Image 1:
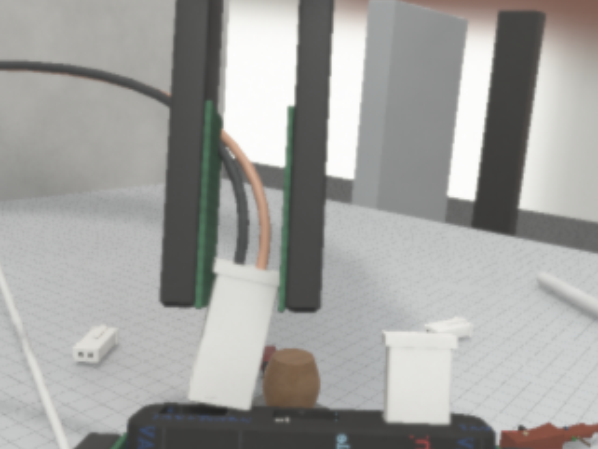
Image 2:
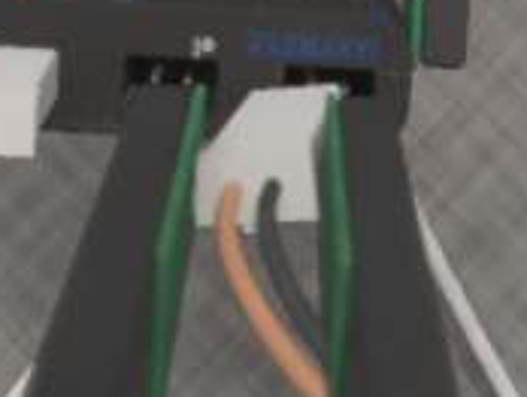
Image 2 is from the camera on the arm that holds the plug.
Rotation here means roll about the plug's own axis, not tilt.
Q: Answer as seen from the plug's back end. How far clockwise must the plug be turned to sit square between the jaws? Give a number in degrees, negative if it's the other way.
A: 11
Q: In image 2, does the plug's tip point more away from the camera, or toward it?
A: Away
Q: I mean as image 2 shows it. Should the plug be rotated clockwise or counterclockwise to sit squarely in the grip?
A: Clockwise
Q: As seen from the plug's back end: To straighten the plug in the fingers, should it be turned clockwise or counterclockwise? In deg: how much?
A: Clockwise, 11°
